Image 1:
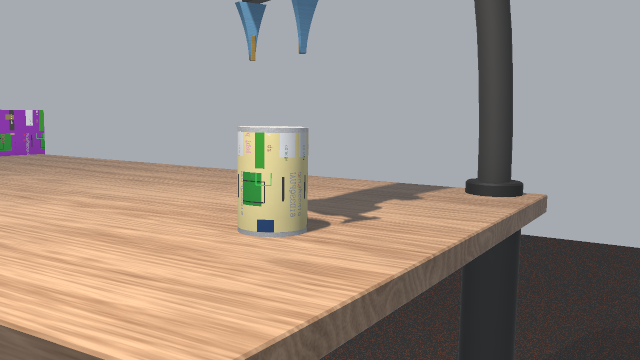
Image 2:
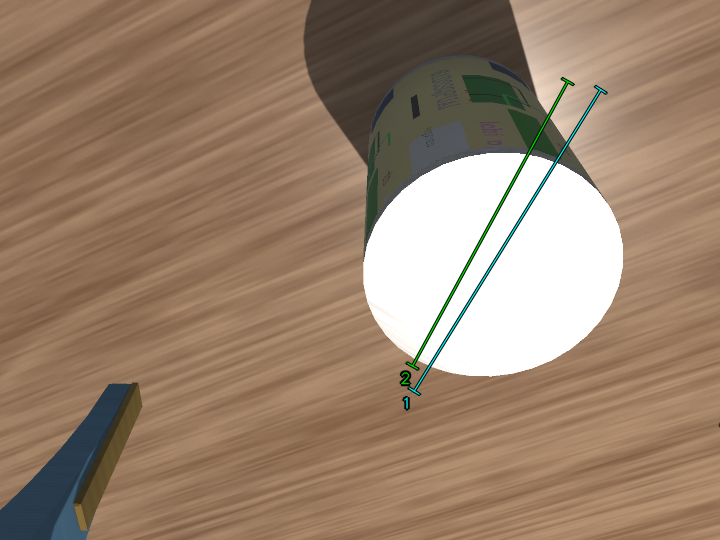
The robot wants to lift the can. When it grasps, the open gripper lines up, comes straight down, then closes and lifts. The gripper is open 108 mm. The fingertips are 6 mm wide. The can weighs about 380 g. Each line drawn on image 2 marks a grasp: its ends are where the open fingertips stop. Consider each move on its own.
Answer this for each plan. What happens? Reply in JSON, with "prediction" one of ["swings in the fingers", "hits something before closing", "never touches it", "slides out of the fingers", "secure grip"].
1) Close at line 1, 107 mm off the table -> {"prediction": "secure grip"}
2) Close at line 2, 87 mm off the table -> {"prediction": "secure grip"}
